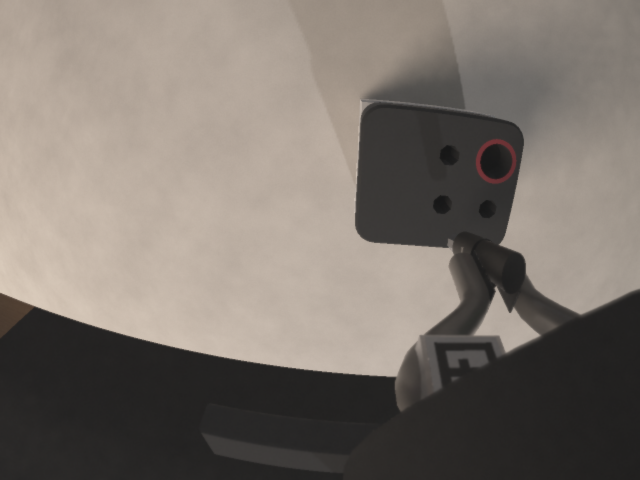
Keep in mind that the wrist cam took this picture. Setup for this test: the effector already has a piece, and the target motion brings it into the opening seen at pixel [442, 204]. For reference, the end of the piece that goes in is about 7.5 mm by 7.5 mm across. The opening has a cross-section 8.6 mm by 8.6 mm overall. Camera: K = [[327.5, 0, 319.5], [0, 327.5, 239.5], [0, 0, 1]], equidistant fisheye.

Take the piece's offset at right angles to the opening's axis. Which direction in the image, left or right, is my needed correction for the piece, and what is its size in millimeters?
Left, 4 mm
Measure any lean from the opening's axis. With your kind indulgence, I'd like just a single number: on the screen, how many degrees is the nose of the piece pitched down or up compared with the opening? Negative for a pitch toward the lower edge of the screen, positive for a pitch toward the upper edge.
-18°
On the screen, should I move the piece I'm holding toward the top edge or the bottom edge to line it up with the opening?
top
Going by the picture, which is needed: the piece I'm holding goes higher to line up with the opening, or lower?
higher
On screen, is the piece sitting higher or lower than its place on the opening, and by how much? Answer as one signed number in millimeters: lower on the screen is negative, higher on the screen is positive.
-12 mm
